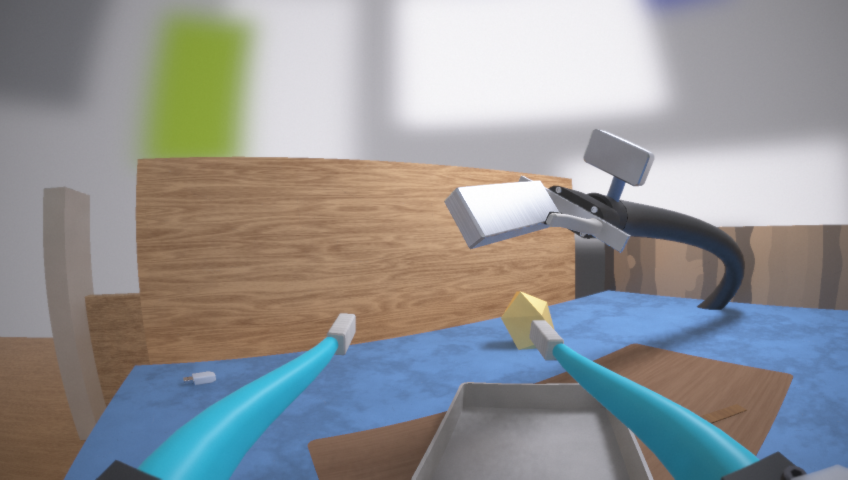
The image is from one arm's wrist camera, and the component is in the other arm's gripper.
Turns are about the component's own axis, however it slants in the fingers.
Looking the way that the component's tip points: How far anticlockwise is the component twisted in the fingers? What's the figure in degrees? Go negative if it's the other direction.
30

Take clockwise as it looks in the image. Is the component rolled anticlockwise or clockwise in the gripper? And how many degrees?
clockwise, 30°

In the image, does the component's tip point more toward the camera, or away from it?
toward

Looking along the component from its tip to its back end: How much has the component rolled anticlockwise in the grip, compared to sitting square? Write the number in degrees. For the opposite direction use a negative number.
-30
